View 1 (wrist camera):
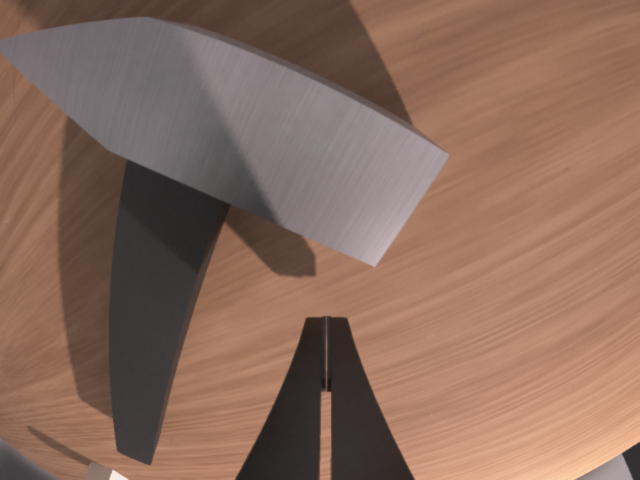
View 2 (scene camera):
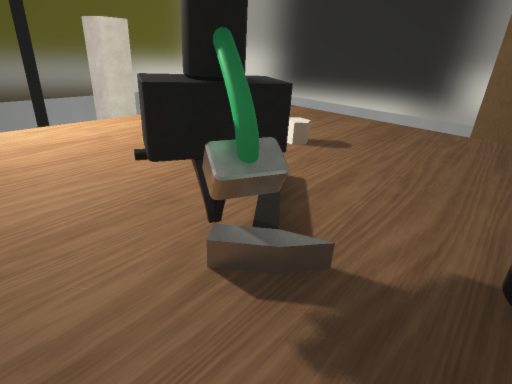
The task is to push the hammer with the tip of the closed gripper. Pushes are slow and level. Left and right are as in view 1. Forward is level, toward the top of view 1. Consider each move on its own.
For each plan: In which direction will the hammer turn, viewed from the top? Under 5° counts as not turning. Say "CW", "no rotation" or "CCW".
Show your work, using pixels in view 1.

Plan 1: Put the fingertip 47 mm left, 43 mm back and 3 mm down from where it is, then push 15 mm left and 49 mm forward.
Center of mass: [202, 159]
Path: [206, 386] to [131, 290]
Looking along the push, its line passes 47 mm left of the center of mass.
Pushing on the left turns it clockwise.
Answer: CW

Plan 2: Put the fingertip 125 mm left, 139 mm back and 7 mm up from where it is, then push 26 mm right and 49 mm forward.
Center of mass: [202, 159]
Path: [132, 462] to [135, 437]
Looking along the push, its line passes 1 mm right of the center of mass.
That leaves almost no lever to turn it.
Answer: no rotation

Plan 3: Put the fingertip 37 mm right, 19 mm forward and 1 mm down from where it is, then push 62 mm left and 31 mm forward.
Center of mass: [202, 159]
Path: [464, 267] to [214, 150]
Looking along the push, its line passes 1 mm right of the center of mass.
That leaves almost no lever to turn it.
Answer: no rotation
